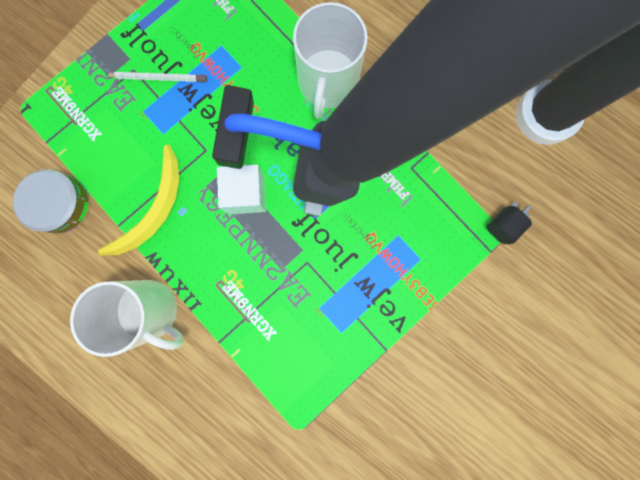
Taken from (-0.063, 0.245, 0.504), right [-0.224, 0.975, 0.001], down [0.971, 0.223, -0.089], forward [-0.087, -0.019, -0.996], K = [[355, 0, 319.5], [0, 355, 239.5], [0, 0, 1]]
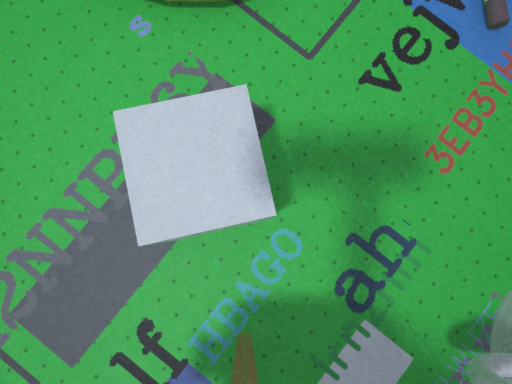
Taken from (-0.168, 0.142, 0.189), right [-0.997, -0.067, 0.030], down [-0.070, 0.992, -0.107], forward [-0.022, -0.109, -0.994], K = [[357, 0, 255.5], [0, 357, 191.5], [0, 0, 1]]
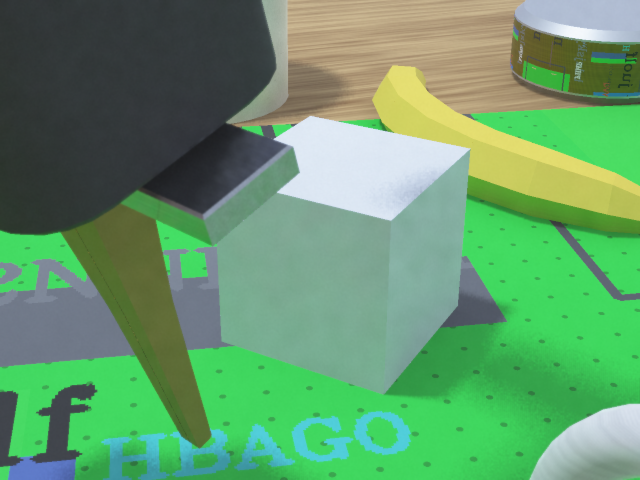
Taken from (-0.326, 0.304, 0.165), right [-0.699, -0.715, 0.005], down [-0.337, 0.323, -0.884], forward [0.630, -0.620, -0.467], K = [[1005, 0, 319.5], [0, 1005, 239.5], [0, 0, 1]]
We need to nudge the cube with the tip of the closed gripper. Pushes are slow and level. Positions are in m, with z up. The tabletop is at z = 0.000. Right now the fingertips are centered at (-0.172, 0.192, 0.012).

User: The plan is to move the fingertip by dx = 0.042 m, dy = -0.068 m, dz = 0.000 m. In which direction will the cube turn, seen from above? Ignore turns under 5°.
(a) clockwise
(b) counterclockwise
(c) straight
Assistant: a

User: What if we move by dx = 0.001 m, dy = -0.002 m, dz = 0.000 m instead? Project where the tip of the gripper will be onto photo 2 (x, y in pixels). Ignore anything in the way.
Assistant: (243, 332)
